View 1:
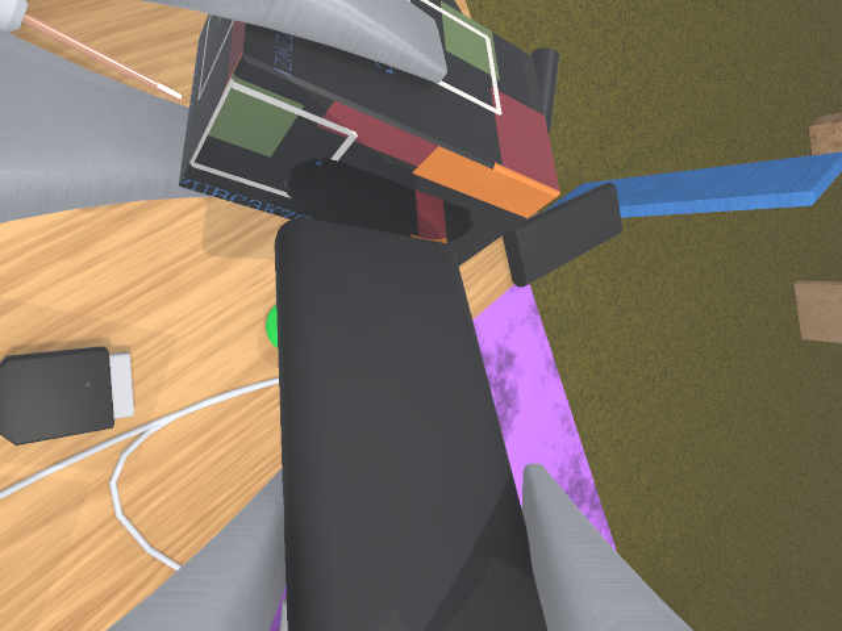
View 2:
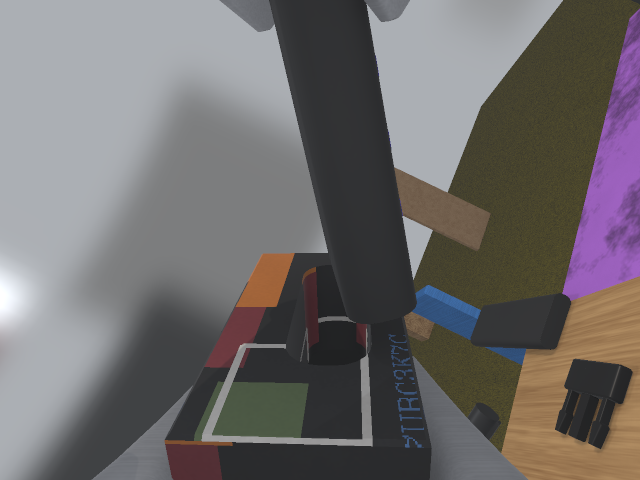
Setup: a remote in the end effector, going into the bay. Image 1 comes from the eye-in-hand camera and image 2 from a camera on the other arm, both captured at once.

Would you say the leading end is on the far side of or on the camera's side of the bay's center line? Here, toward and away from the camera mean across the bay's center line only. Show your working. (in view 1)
View 1: leading end at x=369, y=250, bay at x=385, y=206
View 2: leading end at x=365, y=274, bay at x=332, y=304
Let g be the gap along the axis, d the offset away from view 1's camera, and s the offset to the right in view 1
s ≈ -3.9 mm
In view 1 it looks 9.6 mm out along the axis: 0.81 g + 0.58 d + 0.01 s = 9.6
In view 2 it looks 7.5 mm across the axis (right is positive): 0.88 d - 0.48 s = 7.5
Solving: g = 7.3 mm, d = 6.4 mm
Answer: far side

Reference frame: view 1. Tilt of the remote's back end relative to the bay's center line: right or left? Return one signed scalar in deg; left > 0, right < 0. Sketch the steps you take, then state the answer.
Leading end at x=369, y=250
50 mm back along its center line: x=401, y=463
If it were straight, that would be at x=376, y=477
The difference has a component of 26.0 px right
At about 5.47 px/mm, that's 26.0 / 5.47 = 4.8 mm
Its back end leans asin(4.8 / 50) = 6° that way, so its leading end points left
Answer: -6

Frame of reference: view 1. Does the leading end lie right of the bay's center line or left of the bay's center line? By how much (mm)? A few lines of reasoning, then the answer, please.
Leading end at x=369, y=250, bay at x=385, y=206
Gap along the axis ≈ 7.3 mm
Pushed straight in, it lands at x=368, y=223
Its miss has a component of 17.4 px left
Scale that way ≈ 4.45 px/mm
Offset = 17.4 / 4.45 = 3.9 mm
Answer: left, 3.9 mm

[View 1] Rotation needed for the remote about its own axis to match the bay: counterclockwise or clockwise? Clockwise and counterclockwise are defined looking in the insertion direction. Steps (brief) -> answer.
Across its leading end, its midline runs from x=276, y=235 to x=450, y=263
Matched to the bay, that would run from x=281, y=224 to x=443, y=272
So it's rolled about 9° counterclockwise
Answer: clockwise

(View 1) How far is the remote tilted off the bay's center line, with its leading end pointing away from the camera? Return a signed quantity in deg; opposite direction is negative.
9

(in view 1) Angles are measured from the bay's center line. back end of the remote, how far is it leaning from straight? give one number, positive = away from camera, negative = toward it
-9°

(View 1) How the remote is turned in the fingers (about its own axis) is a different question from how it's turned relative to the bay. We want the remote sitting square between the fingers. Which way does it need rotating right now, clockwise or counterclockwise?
It needs rotating counterclockwise, by 26°.
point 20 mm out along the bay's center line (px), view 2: x=329, y=219
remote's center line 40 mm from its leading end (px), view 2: x=326, y=84
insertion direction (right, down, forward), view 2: [0.03, 0.94, 0.34]
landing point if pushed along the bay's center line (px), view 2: x=365, y=304

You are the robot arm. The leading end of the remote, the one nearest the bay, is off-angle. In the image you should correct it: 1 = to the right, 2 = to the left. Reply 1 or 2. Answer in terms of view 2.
2

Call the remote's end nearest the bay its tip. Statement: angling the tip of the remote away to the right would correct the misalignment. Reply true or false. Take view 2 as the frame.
false
